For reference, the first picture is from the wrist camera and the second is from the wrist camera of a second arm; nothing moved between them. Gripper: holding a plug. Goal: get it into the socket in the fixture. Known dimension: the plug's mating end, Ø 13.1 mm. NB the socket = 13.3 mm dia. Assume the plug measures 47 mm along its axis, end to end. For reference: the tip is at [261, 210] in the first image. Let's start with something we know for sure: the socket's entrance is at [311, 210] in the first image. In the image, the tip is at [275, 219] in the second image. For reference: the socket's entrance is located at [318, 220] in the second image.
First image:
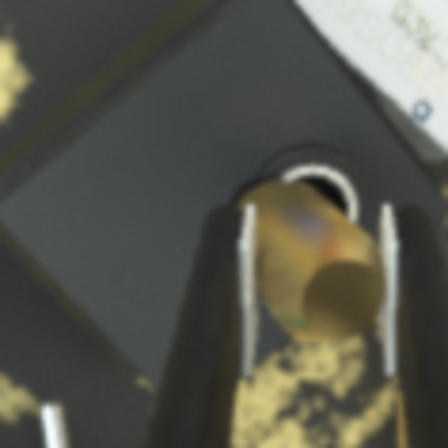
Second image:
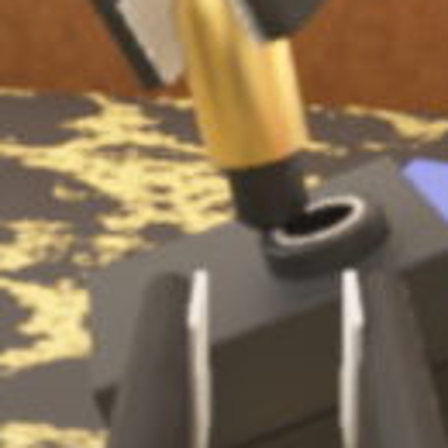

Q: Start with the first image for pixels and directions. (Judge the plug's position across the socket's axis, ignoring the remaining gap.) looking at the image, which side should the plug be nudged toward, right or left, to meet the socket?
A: right
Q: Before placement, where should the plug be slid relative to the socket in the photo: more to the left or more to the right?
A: It should be slid more to the right.
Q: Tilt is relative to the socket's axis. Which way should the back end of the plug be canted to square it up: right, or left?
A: It should be canted left.
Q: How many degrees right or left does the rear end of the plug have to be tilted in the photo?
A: 8° left.
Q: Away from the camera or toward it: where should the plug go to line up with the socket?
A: Away from it
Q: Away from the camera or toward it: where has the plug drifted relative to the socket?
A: Toward it
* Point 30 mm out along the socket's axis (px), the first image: [336, 264]
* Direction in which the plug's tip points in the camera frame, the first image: [-0.28, -0.20, 0.94]
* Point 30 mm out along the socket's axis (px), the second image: [256, 55]
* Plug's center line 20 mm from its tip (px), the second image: [250, 111]
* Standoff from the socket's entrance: 0.8 mm
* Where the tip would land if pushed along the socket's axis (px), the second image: [276, 224]
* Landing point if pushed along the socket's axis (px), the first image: [261, 208]
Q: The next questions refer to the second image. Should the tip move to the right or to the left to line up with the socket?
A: Right
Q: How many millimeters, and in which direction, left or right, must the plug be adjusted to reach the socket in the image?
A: 6.8 mm, right
